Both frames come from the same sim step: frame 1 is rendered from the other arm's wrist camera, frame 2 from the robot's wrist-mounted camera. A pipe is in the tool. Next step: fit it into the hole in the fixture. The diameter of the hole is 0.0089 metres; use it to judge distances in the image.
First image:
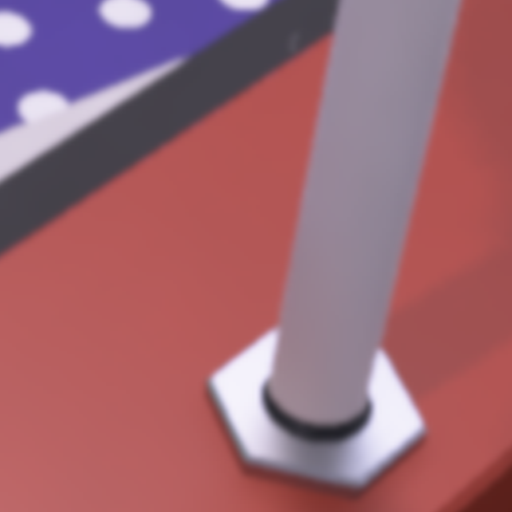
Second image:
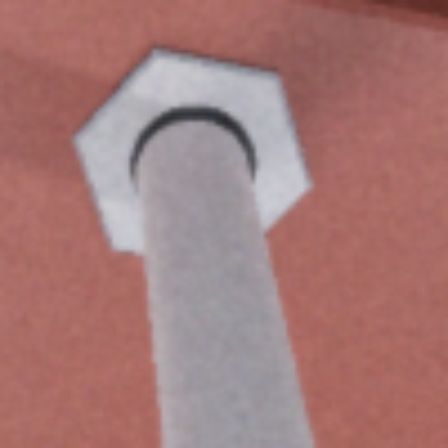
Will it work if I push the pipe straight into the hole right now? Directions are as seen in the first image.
Yes. It's lined up and straight, so guide it straight in.
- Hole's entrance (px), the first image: (316, 401)
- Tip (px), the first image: (318, 386)
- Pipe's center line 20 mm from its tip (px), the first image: (358, 196)
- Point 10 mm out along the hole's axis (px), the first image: (336, 310)
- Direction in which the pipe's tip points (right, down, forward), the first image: [-0.03, 0.76, 0.65]
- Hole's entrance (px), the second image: (193, 165)
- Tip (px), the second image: (192, 174)
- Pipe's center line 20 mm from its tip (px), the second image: (208, 271)
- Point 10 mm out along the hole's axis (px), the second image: (201, 210)
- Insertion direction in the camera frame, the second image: [0.02, -0.37, 0.93]
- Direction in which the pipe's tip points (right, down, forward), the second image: [0.02, -0.37, 0.93]
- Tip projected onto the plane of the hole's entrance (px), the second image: (191, 167)
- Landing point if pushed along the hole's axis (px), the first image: (315, 399)
